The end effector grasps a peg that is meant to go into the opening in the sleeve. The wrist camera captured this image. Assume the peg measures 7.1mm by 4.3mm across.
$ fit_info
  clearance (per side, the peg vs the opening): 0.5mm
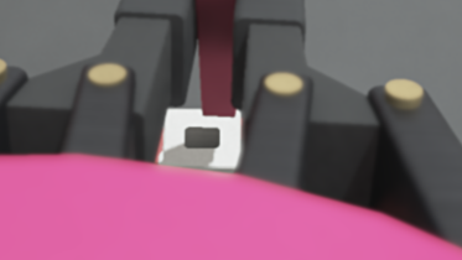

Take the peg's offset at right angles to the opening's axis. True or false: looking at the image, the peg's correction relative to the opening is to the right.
False
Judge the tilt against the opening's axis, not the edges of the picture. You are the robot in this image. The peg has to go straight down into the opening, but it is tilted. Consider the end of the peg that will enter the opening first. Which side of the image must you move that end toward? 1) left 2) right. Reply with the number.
1
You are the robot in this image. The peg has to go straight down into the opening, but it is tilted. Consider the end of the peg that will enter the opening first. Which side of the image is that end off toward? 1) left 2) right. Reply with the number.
2
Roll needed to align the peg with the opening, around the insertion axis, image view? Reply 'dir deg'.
ccw 4
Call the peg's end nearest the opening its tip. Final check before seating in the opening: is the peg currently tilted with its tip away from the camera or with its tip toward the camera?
It is tilted with its tip 6° toward the camera.
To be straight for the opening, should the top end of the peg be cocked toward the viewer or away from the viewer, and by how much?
Toward the viewer, 6°
